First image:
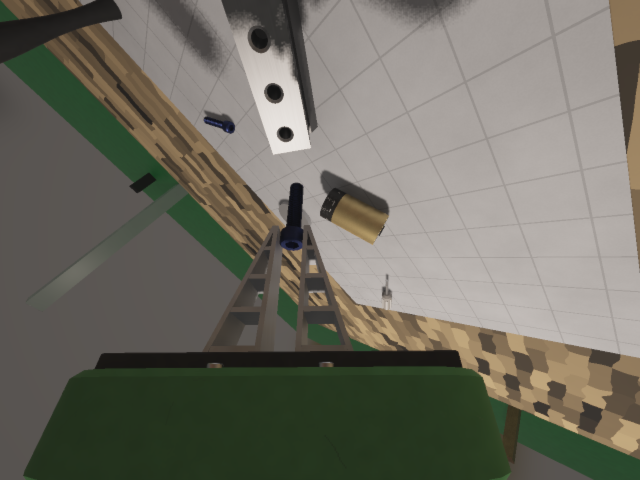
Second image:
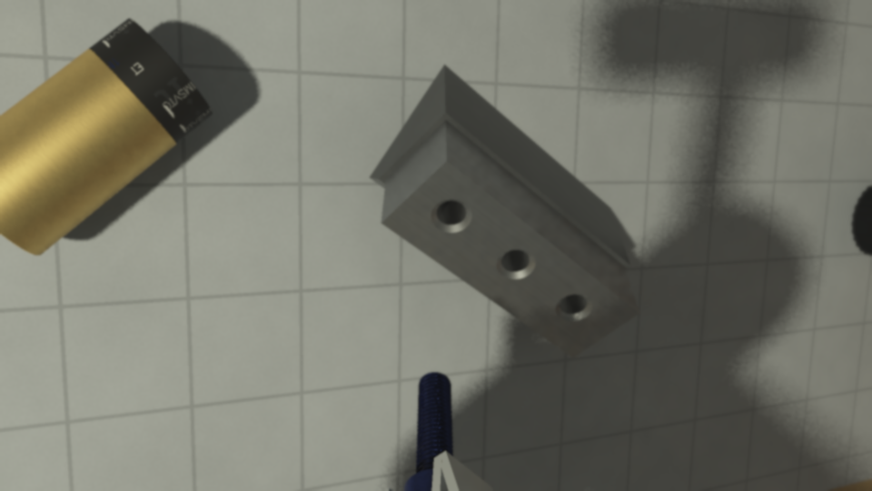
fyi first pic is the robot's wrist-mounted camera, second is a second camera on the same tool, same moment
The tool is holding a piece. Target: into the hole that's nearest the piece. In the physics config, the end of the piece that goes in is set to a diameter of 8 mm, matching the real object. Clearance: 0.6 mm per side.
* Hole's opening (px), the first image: [285, 134]
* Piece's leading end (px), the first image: [297, 187]
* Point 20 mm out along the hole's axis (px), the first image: [285, 149]
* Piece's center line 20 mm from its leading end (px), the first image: [294, 214]
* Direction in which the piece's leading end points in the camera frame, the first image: [0.00, -0.84, 0.55]
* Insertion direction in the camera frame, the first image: [-0.09, -0.77, 0.63]
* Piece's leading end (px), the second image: [434, 383]
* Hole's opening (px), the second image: [451, 216]
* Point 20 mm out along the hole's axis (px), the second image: [452, 257]
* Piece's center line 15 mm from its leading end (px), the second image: [434, 429]
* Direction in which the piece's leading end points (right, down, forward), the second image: [0.00, -0.50, 0.86]
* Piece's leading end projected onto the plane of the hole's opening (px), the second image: [435, 231]
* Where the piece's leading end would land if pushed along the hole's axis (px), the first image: [295, 132]

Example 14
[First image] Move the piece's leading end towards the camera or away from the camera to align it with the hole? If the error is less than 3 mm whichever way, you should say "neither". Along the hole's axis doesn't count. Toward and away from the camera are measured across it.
neither

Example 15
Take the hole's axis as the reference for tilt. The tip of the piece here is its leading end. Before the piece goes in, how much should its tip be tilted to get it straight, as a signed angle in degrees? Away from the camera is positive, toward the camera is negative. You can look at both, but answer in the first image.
+6°

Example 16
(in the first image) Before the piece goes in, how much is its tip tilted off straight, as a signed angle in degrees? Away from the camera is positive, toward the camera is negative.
-6°

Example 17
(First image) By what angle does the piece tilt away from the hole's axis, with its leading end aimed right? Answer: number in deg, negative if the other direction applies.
5

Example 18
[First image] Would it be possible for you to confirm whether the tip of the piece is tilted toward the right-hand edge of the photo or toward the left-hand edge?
It is tilted toward the right-hand edge.

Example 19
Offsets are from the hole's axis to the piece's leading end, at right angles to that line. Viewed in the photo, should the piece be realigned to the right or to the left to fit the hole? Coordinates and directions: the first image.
Left

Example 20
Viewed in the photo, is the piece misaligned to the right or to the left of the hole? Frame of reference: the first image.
Right
